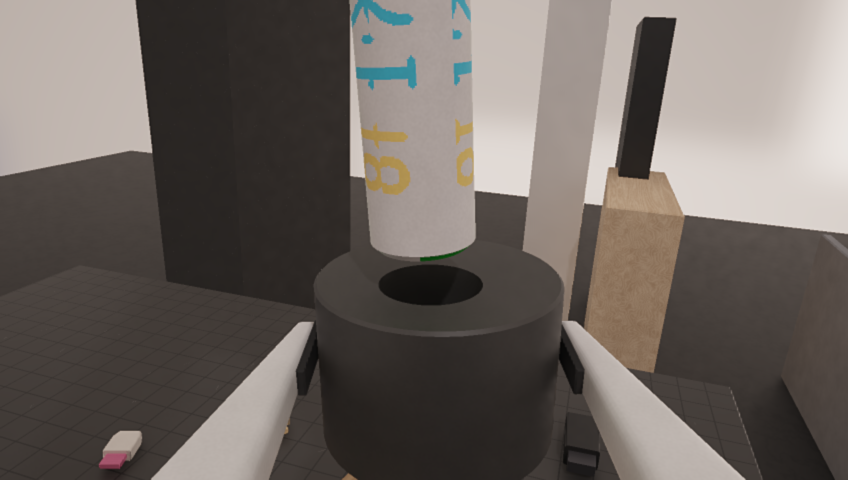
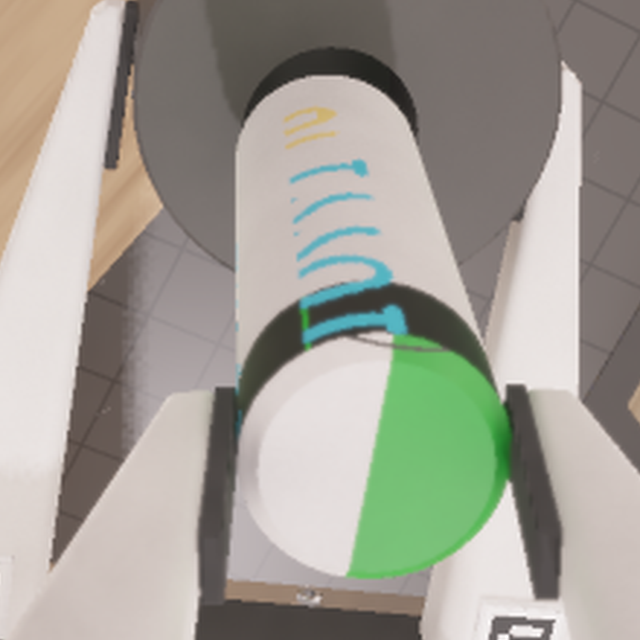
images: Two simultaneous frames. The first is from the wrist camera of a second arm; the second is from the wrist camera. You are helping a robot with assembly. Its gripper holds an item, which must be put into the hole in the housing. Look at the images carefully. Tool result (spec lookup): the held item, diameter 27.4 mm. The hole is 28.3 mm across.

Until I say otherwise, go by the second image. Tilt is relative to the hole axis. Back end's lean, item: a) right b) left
b
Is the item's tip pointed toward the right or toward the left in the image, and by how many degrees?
Toward the right, 3°
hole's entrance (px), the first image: [430, 283]
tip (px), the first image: [423, 244]
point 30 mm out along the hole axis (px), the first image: [430, 174]
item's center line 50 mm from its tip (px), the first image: [412, 43]
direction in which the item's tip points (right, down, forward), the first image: [0.05, 0.94, 0.34]
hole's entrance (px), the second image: [330, 133]
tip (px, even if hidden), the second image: [325, 157]
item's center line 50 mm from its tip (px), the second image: [346, 285]
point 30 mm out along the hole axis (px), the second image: [353, 194]
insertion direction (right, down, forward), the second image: [-0.11, -0.32, 0.94]
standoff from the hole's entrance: 11.3 mm
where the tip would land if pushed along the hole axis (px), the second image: [317, 136]
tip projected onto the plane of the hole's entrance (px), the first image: [423, 284]
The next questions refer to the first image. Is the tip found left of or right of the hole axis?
left
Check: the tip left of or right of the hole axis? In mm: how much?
left, 1.9 mm
